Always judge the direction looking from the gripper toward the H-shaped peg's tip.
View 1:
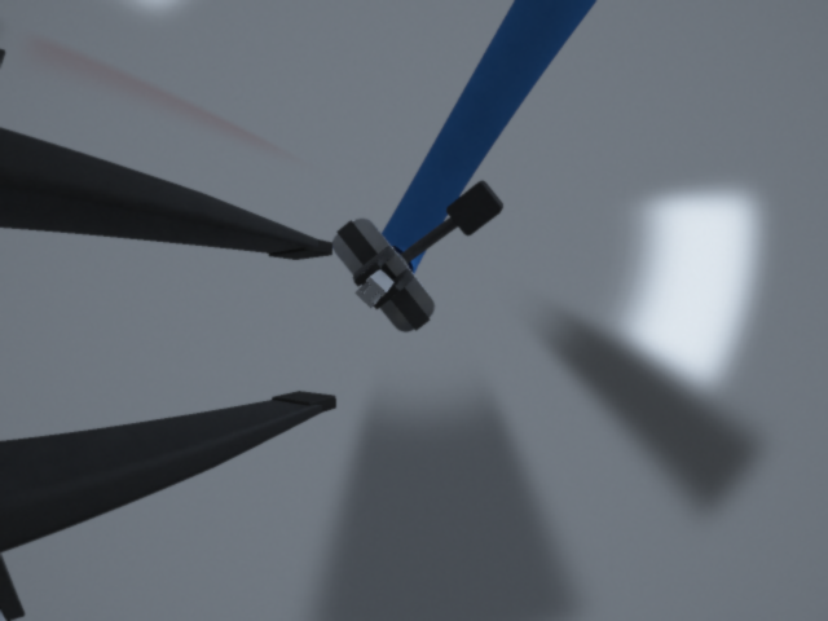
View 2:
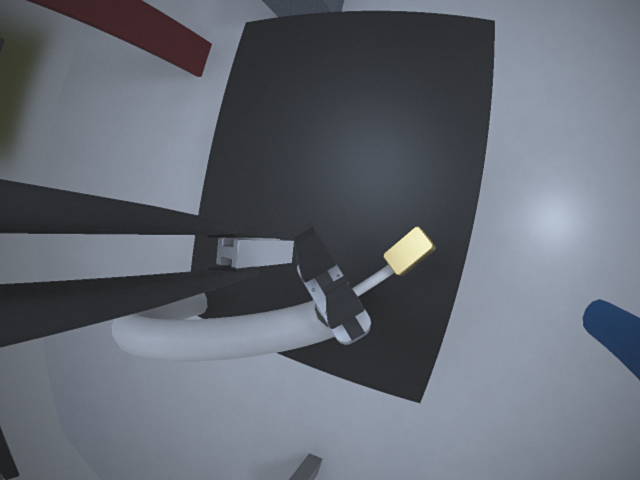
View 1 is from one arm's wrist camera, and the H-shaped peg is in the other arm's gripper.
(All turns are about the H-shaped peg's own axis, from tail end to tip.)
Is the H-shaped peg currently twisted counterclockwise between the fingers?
no
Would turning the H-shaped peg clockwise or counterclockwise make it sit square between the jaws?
counterclockwise
